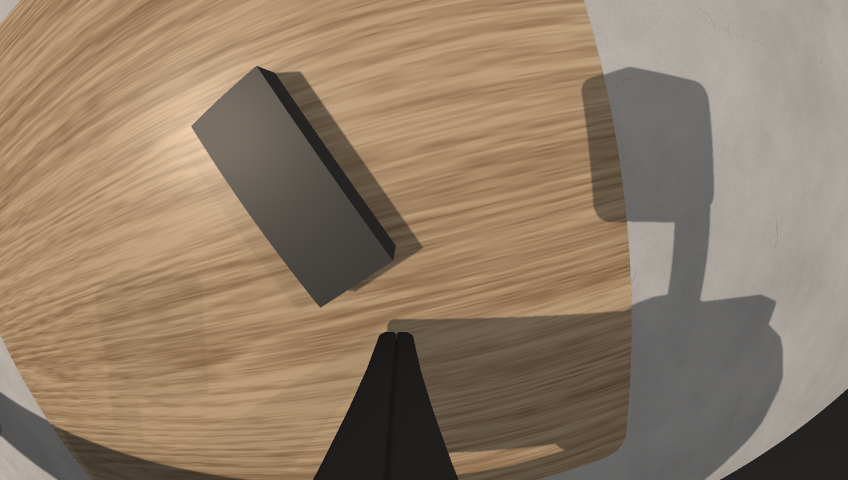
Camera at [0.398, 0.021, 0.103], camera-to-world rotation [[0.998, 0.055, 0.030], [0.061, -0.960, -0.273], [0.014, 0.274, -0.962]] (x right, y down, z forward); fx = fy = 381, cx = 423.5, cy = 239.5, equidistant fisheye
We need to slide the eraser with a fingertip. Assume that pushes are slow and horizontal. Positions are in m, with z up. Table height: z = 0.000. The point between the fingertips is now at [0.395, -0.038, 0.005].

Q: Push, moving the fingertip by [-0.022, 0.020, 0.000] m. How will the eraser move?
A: It slides, and turns clockwise by about 10° (seen from above).

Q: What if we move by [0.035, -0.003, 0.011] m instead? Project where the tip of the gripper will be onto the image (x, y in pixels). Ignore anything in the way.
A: [518, 369]
